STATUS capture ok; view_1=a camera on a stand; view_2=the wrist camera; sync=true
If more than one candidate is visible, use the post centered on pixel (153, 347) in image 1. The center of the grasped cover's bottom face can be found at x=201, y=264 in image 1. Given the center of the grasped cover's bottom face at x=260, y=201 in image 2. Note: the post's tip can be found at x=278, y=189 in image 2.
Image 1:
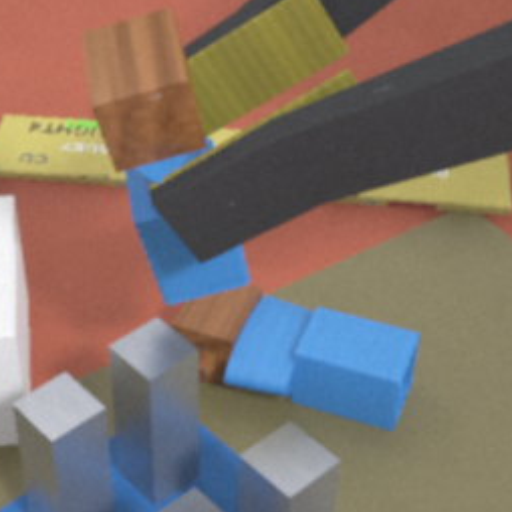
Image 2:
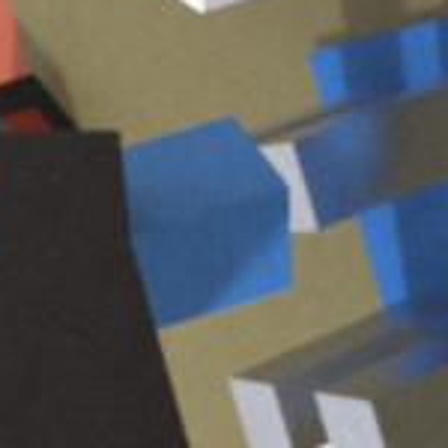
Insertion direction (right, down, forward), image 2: [0.89, -0.32, 0.34]
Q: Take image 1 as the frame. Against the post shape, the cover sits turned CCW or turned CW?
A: CW
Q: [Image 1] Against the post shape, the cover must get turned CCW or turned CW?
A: CCW
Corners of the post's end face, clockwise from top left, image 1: x=108, y=346, x=157, y=317, x=198, y=349, x=149, y=380
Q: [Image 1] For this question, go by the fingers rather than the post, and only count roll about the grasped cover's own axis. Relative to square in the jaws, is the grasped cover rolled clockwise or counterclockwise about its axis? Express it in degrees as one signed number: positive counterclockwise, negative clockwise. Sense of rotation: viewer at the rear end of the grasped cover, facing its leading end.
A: -1
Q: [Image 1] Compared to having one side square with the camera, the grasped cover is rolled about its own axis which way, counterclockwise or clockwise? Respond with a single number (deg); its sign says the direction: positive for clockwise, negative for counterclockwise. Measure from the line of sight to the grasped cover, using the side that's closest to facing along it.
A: 5
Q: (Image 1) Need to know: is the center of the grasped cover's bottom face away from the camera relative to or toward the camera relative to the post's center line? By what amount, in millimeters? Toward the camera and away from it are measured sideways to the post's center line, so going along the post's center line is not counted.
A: Away, 10.8 mm
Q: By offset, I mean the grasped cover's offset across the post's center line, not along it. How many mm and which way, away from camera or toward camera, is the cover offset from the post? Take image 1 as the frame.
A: 10.8 mm away from the camera.
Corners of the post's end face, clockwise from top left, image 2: x=240, y=150, x=292, y=142, x=318, y=230, x=265, y=232
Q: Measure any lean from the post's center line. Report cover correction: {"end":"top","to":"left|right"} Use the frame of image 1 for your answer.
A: {"end":"top","to":"right"}
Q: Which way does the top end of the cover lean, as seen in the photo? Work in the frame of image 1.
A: Left
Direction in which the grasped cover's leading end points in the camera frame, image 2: [0.95, -0.29, 0.09]
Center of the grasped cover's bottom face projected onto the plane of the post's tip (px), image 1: x=201, y=310
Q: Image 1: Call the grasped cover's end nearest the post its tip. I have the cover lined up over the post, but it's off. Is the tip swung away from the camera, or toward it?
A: Away from the camera.
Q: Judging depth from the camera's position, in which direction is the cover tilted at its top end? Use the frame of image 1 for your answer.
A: Toward the camera's position
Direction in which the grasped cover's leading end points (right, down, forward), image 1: [0.27, 0.63, 0.73]
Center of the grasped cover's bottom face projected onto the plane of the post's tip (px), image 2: x=338, y=170
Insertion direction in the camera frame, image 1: [0.05, 0.75, 0.66]
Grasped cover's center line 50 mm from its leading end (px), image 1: x=139, y=77
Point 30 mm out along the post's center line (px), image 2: x=103, y=257
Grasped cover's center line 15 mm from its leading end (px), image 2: x=152, y=234
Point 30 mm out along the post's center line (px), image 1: x=148, y=233
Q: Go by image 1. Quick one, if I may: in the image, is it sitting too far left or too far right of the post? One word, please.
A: right
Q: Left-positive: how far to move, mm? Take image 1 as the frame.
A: 10.0 mm
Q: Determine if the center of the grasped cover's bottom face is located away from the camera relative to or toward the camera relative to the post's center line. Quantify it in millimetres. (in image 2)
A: Toward, 14.8 mm
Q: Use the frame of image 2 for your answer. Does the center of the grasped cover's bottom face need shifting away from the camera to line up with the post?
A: Yes
